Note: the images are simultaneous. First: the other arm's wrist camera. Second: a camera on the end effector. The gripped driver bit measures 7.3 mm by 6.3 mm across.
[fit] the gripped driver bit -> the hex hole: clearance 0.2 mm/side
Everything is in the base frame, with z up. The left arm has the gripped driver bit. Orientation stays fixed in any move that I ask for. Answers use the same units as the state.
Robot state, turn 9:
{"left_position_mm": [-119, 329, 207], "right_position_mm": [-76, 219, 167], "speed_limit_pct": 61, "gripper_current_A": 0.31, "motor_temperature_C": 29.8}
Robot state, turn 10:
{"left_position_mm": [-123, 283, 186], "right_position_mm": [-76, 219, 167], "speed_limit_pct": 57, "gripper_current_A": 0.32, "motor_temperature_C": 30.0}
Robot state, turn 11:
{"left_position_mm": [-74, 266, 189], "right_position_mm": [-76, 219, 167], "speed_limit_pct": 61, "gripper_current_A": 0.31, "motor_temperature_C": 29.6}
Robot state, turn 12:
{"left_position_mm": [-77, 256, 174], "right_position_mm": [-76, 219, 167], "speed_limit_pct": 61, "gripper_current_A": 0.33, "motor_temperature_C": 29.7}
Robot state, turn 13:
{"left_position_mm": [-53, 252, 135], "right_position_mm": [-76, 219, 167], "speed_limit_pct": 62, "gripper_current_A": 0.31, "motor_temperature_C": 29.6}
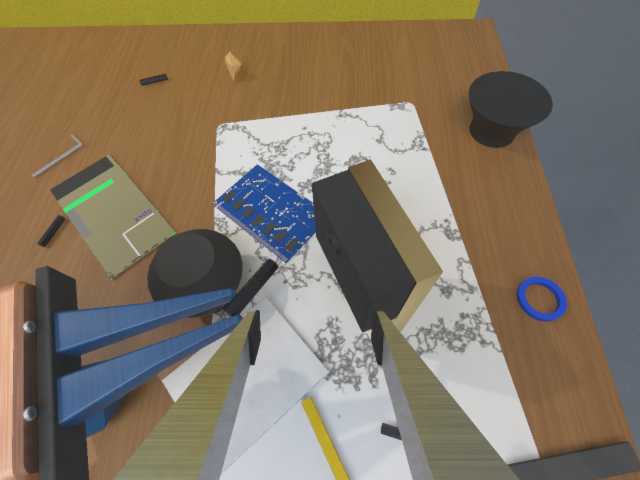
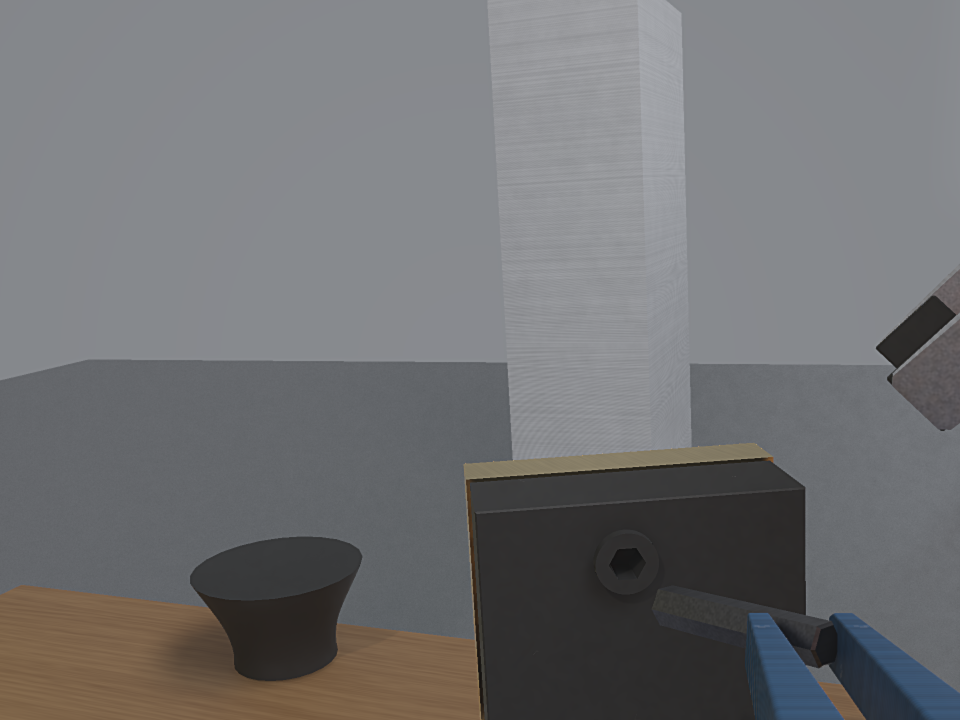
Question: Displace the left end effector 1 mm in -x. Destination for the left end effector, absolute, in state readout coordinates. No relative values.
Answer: [-54, 252, 135]
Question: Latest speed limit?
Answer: 62%
